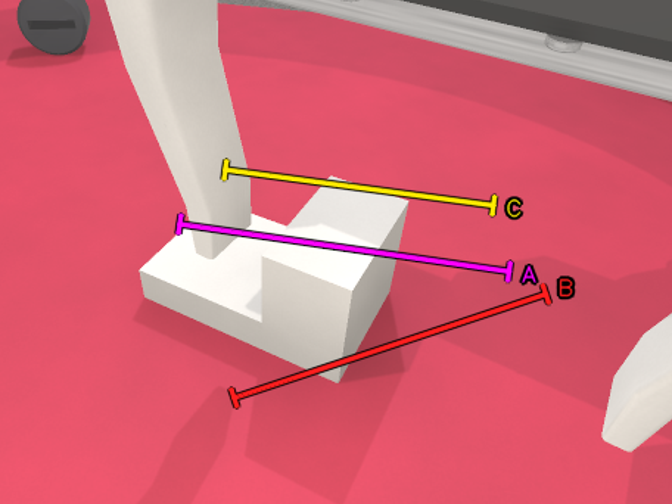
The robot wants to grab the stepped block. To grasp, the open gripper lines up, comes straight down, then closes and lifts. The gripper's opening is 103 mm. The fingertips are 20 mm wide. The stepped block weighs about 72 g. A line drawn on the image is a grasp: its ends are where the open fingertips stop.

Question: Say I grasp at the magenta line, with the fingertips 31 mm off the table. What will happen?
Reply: It's held firmly, and lifts cleanly.
